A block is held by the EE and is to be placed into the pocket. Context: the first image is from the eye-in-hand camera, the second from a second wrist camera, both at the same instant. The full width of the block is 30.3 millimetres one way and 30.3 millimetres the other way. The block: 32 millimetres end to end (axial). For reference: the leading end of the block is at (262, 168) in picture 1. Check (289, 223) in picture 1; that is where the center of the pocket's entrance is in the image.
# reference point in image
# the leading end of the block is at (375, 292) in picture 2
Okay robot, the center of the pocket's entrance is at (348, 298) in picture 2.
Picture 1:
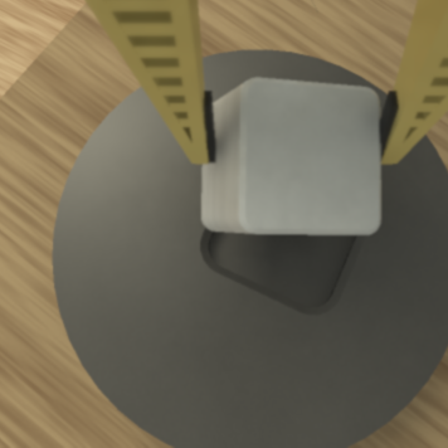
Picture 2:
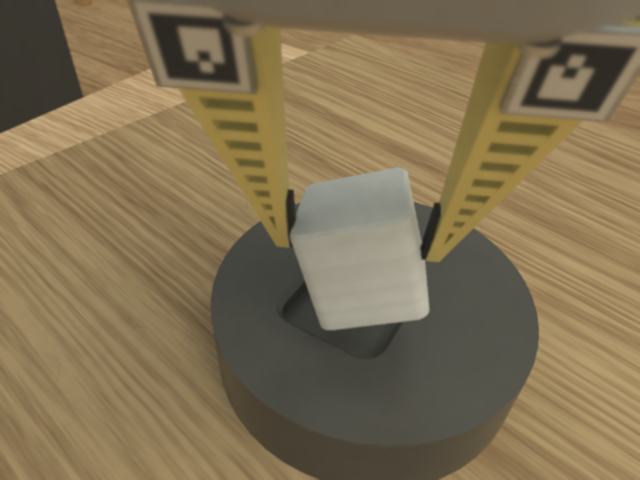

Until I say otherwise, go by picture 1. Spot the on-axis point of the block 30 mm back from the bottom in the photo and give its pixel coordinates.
(311, 157)
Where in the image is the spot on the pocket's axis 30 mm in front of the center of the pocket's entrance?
(297, 202)
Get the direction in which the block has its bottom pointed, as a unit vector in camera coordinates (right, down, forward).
[-0.31, 0.11, 0.95]
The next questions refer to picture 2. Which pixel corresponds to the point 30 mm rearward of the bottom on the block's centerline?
(352, 204)
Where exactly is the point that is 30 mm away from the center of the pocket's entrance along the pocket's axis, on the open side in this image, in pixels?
(356, 229)
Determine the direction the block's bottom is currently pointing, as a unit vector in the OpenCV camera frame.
[0.26, 0.83, 0.50]
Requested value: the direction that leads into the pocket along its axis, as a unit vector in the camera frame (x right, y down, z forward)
[-0.03, 0.74, 0.67]
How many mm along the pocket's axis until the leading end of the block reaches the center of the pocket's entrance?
16.0 mm
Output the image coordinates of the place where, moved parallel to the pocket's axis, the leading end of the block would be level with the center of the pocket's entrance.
(370, 326)
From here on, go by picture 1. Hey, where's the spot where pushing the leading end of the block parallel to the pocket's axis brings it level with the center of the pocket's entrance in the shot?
(260, 182)
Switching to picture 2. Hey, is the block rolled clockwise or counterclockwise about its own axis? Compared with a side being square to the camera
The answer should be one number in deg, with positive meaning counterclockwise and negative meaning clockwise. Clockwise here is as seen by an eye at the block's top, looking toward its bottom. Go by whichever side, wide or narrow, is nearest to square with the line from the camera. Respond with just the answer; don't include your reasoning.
-11
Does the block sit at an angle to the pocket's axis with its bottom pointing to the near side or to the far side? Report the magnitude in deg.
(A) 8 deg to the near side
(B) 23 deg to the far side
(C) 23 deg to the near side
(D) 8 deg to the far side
A
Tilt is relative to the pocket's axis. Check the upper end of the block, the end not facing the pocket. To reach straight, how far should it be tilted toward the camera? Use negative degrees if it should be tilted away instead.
8°
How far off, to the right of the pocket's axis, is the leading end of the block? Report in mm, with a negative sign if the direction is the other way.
7.9
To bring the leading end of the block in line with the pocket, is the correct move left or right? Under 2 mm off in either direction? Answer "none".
Left
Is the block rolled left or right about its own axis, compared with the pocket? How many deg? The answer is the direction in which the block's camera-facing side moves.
Right, 25 deg
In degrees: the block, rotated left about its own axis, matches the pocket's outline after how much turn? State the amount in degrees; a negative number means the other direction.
25
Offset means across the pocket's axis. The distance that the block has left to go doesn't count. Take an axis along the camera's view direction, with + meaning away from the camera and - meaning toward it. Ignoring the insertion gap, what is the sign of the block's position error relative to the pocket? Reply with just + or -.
-
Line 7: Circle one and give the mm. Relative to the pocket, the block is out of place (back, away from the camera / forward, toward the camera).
Forward, toward the camera, 10.5 mm
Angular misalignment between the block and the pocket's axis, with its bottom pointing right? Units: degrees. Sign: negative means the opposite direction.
18
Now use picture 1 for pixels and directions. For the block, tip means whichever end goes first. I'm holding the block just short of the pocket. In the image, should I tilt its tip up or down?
Down
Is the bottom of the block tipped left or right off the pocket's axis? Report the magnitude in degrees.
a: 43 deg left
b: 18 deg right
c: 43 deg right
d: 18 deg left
d
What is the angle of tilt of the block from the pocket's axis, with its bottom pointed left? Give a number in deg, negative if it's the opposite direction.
18
